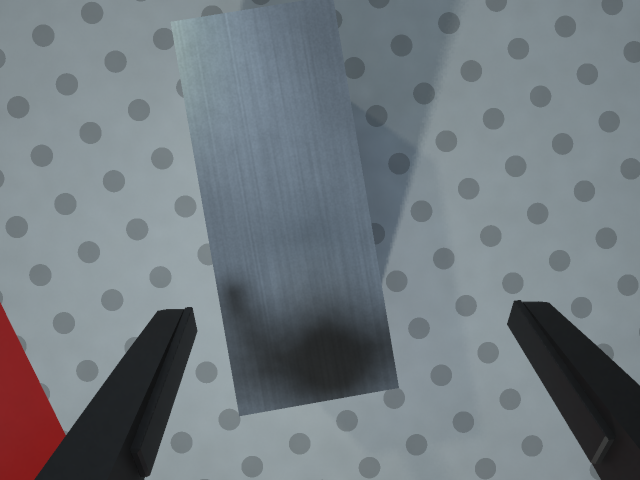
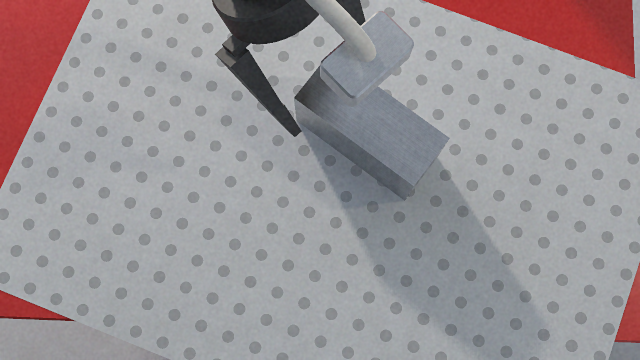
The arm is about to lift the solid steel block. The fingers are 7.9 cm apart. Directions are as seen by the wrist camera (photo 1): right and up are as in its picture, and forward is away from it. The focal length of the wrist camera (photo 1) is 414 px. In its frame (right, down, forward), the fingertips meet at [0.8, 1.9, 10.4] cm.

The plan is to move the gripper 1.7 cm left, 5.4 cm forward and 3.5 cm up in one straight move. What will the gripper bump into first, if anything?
Nothing

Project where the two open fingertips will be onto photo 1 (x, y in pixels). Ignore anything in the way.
[192, 199] and [400, 196]

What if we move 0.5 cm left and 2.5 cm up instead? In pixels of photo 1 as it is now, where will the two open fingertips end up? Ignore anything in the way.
[176, 217] and [490, 211]

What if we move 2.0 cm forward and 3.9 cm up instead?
[216, 174] and [478, 170]

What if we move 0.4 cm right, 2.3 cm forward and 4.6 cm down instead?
[232, 453] and [488, 446]

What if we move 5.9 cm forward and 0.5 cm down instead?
[240, 301] and [441, 297]

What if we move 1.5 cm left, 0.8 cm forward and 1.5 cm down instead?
[146, 368] and [440, 361]

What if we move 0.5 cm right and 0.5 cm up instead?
[213, 299] and [527, 292]
